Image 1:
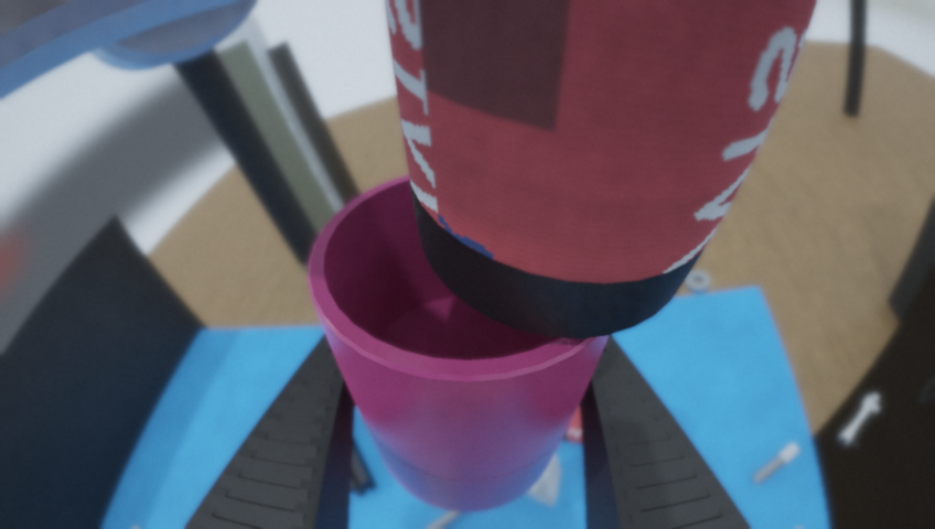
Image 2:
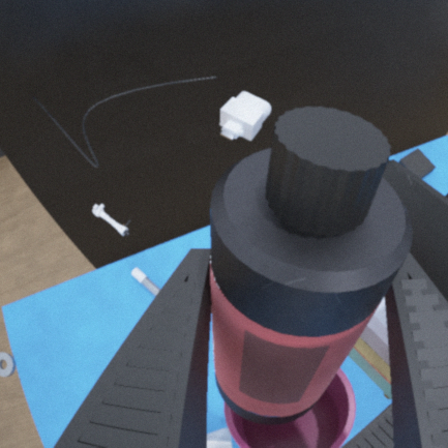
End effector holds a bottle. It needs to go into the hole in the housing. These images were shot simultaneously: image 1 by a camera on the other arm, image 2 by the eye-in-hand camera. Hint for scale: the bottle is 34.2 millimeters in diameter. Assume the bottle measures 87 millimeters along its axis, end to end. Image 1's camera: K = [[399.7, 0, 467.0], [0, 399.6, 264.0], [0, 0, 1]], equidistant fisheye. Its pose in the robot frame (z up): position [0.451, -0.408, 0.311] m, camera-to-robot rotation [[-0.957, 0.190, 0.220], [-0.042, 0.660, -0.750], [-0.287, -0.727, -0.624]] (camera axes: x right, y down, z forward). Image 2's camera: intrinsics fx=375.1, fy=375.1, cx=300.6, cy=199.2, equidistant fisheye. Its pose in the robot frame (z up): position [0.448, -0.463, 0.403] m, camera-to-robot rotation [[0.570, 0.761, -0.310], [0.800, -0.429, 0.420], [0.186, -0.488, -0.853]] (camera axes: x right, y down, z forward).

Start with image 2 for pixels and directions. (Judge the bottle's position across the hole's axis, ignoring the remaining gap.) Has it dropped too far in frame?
No
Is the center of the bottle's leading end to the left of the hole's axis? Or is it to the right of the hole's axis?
Left
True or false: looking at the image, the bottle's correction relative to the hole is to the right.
True
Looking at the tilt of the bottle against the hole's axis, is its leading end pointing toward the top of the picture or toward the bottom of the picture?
Down
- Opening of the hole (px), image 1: (467, 239)
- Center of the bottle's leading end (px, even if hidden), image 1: (556, 224)
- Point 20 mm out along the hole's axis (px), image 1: (467, 87)
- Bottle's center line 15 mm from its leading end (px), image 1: (575, 121)
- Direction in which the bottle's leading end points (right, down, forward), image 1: [0.02, 0.62, 0.79]
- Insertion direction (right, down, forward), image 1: [0.00, 0.75, 0.66]
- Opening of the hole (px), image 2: (289, 405)
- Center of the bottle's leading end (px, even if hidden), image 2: (269, 375)
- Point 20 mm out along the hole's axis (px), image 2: (288, 390)
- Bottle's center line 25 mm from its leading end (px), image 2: (278, 341)
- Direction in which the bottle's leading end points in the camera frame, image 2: [-0.17, 0.74, 0.65]
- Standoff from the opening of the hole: 3 mm
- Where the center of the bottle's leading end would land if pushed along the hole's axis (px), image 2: (269, 378)
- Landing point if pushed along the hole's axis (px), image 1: (553, 243)
